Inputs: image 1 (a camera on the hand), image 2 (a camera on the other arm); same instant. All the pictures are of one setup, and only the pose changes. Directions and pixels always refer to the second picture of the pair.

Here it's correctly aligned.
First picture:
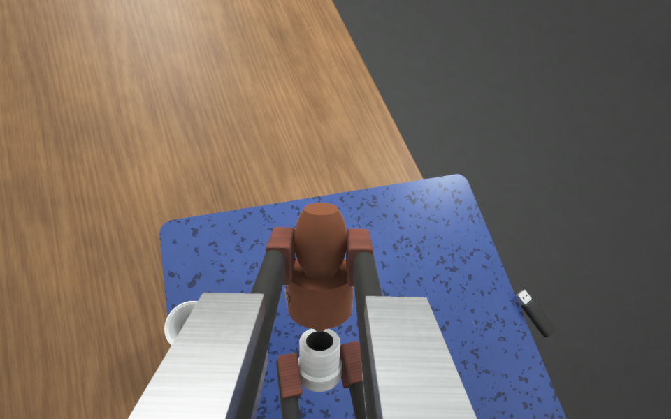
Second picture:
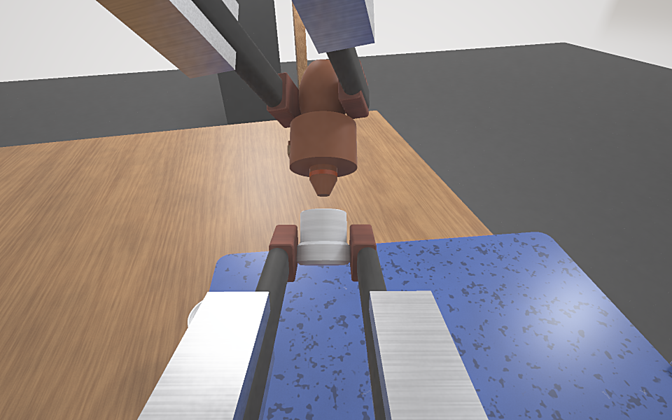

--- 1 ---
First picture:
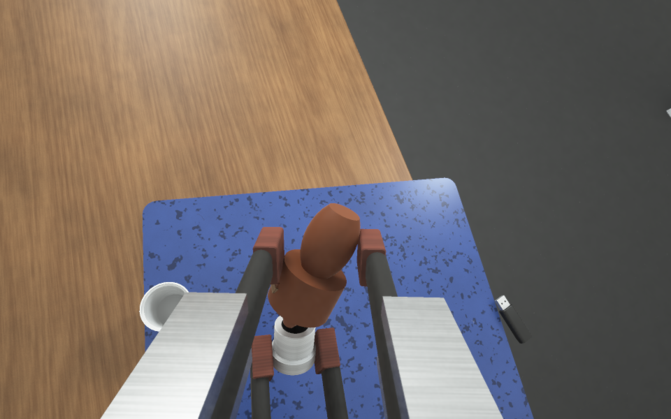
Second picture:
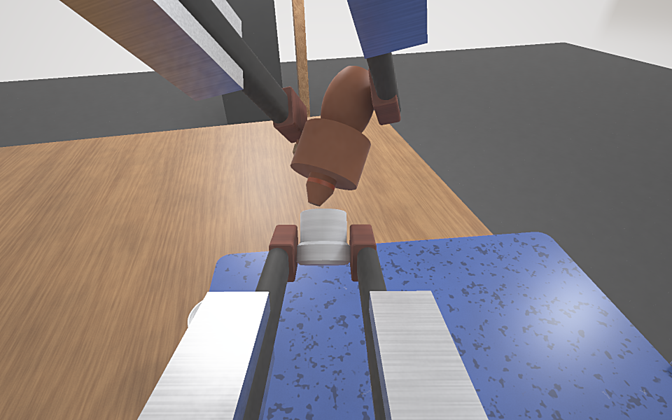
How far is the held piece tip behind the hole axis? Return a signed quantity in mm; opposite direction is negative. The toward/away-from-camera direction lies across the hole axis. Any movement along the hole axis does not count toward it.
-3.1
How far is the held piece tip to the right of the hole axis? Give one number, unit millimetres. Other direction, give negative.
-4.3
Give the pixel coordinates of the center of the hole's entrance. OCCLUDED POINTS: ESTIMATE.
(323, 212)
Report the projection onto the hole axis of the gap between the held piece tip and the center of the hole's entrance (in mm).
3.5

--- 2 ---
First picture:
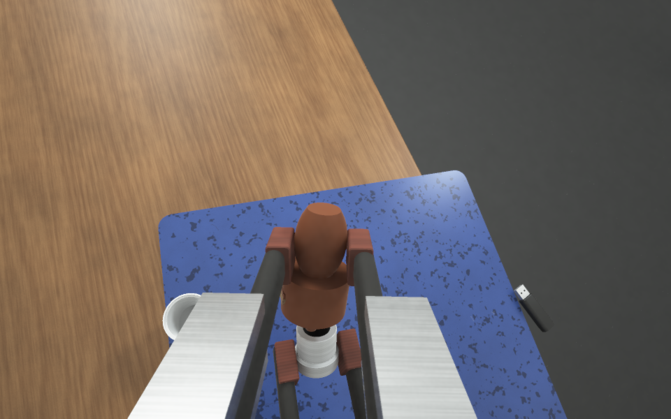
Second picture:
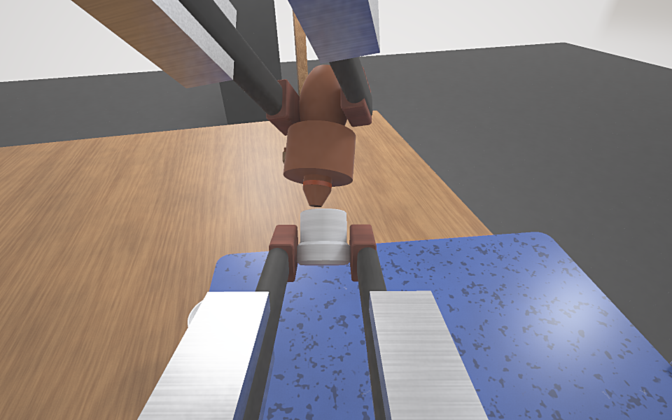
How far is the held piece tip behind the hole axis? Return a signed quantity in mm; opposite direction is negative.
-2.5
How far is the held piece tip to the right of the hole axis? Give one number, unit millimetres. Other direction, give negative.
-3.7
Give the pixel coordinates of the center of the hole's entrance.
(323, 212)
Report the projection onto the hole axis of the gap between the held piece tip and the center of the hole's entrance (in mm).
2.7

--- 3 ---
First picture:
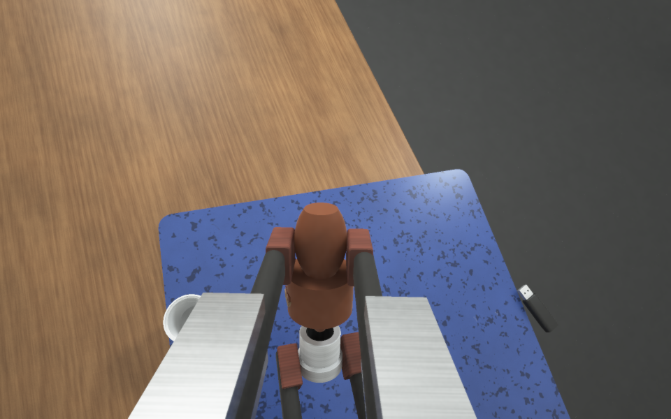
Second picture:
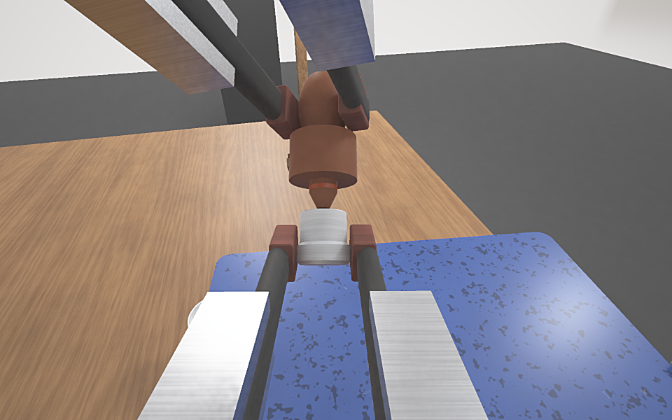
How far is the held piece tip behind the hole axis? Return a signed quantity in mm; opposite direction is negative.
0.1
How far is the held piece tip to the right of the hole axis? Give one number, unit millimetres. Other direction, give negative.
-0.1
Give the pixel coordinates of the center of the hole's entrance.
(323, 212)
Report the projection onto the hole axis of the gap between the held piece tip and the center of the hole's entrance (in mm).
2.0

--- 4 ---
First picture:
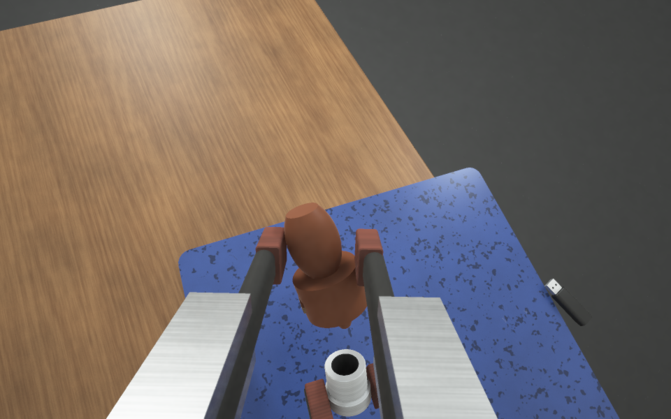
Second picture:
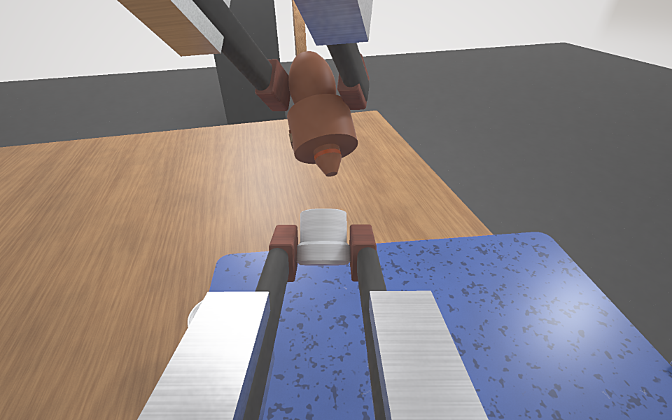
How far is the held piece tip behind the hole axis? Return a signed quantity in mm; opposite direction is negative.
5.0
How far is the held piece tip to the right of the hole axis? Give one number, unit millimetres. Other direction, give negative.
4.0
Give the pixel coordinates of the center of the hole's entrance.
(323, 212)
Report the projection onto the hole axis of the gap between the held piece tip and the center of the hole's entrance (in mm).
20.3
